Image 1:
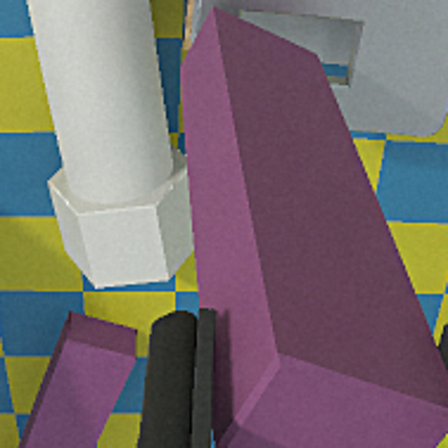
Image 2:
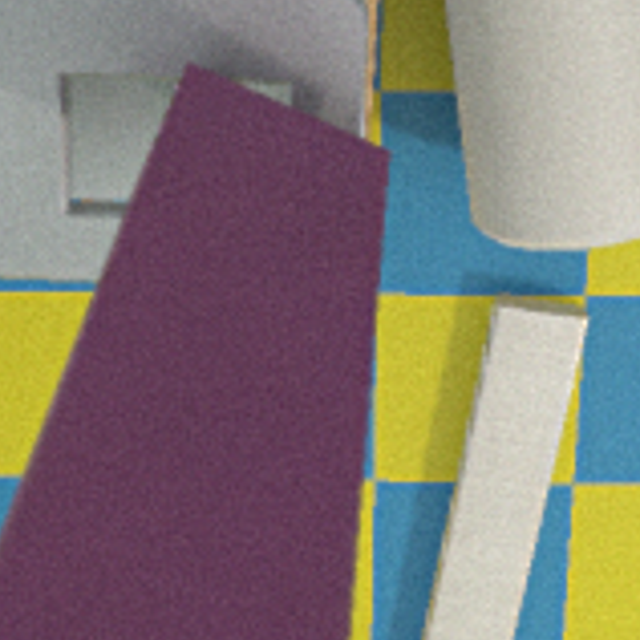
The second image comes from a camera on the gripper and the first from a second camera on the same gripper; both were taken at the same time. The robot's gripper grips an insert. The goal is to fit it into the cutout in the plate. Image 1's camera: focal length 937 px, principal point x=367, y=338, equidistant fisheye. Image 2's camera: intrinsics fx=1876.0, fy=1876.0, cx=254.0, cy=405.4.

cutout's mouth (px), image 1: x=296, y=50
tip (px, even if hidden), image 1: x=248, y=59
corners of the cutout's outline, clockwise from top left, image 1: x=242, y=12, x=361, y=22, x=348, y=86, x=233, y=77
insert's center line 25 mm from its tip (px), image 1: x=261, y=111
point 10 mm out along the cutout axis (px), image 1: x=300, y=72
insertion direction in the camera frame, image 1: [-0.14, -0.70, 0.70]
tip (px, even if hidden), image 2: x=263, y=161
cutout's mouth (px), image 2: x=174, y=149
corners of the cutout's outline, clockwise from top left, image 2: x=64, y=77, x=286, y=86, x=281, y=220, x=66, y=210
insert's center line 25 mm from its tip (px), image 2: x=241, y=255
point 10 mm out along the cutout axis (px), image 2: x=166, y=175
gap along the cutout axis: 4.9 mm
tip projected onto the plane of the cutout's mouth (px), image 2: x=265, y=149
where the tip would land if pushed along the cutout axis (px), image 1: x=247, y=48
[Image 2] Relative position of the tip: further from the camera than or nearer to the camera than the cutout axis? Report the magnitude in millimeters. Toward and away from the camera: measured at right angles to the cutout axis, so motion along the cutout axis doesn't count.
2.7 mm nearer
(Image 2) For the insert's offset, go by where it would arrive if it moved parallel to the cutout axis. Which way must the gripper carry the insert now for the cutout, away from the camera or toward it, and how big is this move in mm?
Away from the camera, 2.7 mm.
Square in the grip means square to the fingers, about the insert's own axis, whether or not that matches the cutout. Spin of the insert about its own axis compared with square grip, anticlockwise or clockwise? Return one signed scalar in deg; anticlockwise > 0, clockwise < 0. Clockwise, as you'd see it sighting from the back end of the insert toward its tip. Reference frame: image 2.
-23
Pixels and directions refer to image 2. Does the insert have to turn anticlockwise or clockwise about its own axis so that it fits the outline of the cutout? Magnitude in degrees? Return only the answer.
22° anticlockwise
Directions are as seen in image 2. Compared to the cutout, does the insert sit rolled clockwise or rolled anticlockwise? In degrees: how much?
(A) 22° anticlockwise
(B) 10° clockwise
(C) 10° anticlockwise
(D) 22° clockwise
D
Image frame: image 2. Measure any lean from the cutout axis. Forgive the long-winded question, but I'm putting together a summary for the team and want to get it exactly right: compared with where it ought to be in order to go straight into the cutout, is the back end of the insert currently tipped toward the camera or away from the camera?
Away
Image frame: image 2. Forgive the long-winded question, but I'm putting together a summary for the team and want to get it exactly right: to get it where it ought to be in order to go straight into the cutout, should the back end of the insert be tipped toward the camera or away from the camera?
Toward
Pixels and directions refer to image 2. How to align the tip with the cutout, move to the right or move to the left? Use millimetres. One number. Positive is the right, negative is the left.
-9.9
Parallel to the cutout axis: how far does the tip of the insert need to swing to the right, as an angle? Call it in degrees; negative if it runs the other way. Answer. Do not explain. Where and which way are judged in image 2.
-1
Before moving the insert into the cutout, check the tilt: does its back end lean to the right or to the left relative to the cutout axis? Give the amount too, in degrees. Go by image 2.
1° left
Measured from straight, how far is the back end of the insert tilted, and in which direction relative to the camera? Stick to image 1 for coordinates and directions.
5°, toward the camera
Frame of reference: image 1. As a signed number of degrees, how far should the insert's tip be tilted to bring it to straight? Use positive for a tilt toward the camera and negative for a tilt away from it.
+5°
